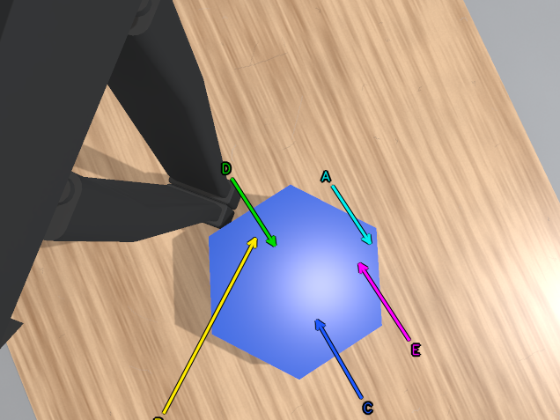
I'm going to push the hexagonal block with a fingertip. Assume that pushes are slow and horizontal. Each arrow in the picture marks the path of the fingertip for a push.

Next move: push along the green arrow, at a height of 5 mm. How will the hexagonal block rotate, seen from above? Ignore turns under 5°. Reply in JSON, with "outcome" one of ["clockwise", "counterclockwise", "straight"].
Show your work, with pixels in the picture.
The push goes from [232, 179] to [274, 244].
In the picture, it goes mostly down.
The center of mass is at [297, 281].
The push's line passes through the center of mass.
Pushing down, through the center of mass, slides it with almost no turn.
Answer: {"outcome": "straight"}
